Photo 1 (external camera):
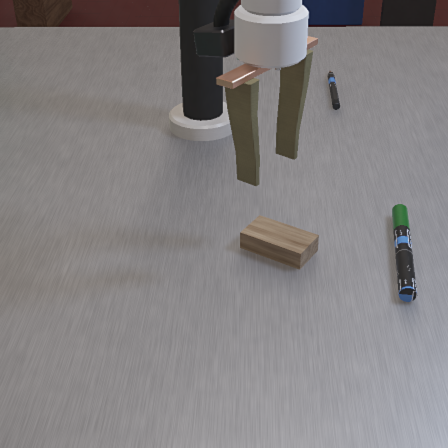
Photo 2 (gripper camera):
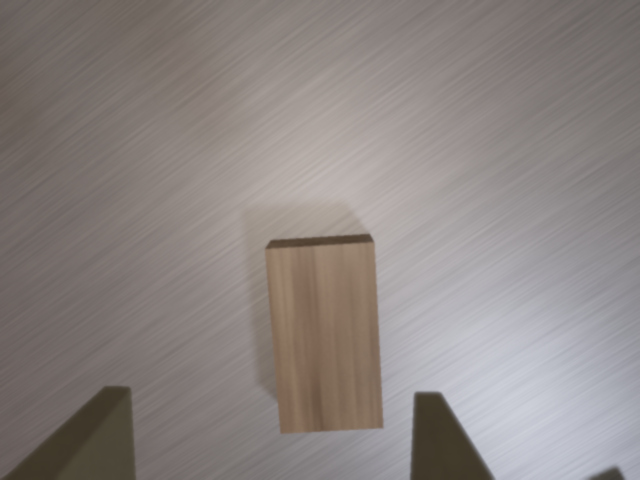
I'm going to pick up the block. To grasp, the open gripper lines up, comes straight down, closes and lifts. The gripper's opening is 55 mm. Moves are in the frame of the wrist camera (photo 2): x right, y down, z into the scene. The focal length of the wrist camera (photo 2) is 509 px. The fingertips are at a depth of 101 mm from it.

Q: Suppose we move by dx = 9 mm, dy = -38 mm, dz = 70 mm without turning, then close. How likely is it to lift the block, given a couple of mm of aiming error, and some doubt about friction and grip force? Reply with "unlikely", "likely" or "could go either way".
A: could go either way
